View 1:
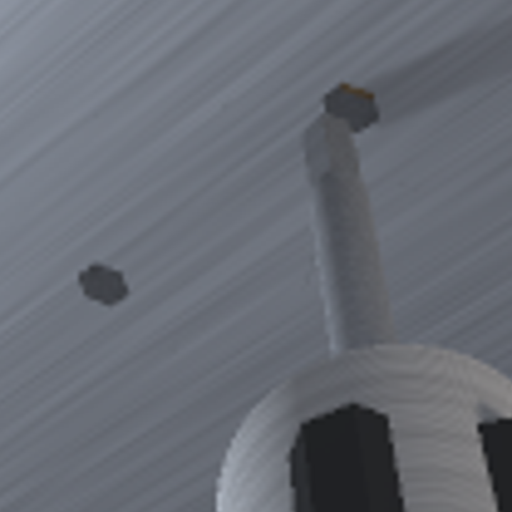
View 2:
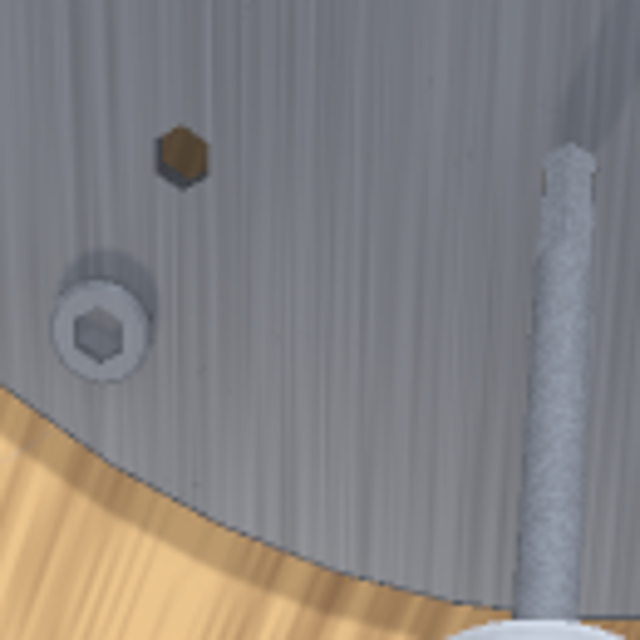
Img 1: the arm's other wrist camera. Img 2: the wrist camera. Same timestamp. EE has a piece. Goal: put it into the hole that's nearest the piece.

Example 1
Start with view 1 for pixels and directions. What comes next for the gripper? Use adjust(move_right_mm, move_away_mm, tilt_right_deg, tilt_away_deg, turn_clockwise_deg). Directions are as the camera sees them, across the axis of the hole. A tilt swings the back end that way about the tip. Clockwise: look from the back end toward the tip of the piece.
adjust(0.6, -1.3, -11, 21, 1)
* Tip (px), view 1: [328, 138]
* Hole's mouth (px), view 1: [350, 108]
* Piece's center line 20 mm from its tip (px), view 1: [350, 263]
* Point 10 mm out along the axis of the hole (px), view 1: [314, 203]
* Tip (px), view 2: [569, 166]
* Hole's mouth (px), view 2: [568, 185]
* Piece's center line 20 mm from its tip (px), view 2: [558, 377]
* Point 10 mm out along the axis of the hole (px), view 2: [568, 220]
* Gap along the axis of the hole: 2 mm
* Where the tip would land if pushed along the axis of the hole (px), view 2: [569, 160]
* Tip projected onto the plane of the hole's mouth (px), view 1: [335, 120]
